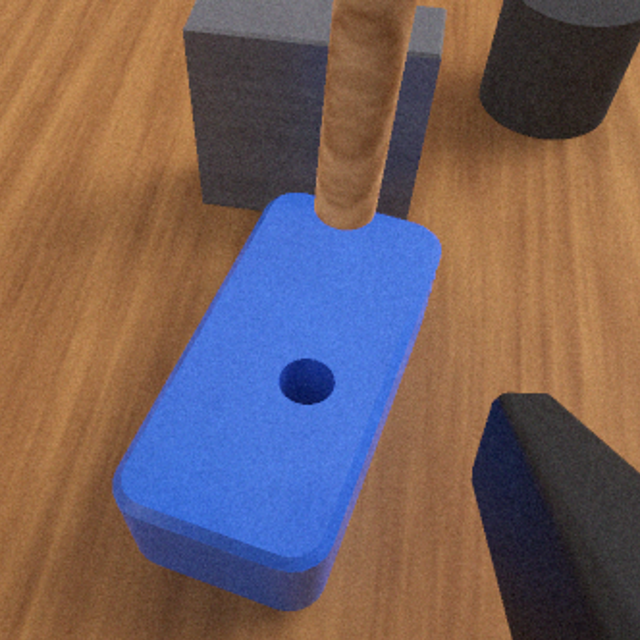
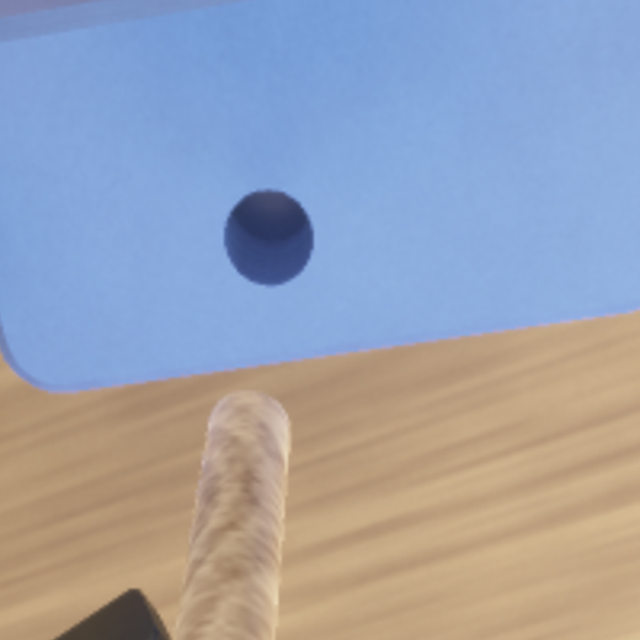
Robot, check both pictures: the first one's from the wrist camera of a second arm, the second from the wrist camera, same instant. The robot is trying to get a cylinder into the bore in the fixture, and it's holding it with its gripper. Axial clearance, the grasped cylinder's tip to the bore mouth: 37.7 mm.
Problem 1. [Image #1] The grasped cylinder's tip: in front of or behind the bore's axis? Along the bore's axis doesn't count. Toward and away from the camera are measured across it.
in front
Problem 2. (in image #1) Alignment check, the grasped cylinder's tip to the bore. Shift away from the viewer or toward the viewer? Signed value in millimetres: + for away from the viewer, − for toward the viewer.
2.4
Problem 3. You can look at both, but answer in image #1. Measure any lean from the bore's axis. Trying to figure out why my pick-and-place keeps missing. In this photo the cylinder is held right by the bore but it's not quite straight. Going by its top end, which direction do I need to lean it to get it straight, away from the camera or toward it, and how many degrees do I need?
Away from the camera, 2°
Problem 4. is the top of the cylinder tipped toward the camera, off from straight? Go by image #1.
yes
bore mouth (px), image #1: (306, 381)
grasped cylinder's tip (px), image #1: (344, 207)
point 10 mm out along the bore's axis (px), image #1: (309, 342)
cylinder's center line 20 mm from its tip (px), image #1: (370, 28)
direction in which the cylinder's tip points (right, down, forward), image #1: [-0.04, 0.43, 0.90]
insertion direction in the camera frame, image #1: [-0.01, 0.47, 0.88]
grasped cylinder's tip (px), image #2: (249, 429)
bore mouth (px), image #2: (268, 238)
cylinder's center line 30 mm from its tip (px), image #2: (225, 630)
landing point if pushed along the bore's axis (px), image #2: (260, 276)
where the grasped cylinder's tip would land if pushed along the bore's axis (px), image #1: (324, 394)
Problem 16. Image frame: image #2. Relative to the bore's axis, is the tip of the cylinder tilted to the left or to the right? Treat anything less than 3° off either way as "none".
none
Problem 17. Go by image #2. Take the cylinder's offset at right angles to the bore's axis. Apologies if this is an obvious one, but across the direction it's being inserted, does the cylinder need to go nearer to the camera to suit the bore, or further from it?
nearer
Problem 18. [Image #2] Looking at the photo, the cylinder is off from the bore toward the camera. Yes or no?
No
